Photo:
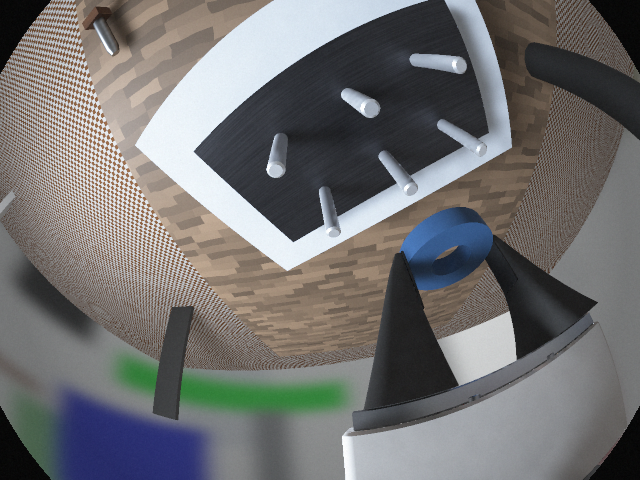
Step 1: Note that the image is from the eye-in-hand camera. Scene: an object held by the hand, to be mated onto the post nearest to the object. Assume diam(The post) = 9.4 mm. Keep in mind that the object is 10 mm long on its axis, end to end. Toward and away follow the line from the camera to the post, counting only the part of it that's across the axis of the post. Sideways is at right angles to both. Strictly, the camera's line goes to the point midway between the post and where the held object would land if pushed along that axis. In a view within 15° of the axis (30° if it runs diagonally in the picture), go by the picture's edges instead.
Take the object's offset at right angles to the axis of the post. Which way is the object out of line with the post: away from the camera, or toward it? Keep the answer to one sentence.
It is out of line away from the camera.
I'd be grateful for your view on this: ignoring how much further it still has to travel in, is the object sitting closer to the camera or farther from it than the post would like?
farther
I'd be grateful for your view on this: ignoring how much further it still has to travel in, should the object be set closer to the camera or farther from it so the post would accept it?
closer
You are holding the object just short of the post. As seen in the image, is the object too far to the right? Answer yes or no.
No
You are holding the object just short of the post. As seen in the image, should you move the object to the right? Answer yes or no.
Yes
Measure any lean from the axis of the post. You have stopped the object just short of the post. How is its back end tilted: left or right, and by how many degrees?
Left, 2°
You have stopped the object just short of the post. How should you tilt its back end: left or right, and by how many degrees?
Right, 2°
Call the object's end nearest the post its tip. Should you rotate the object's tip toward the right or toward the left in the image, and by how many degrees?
Toward the left, 2°
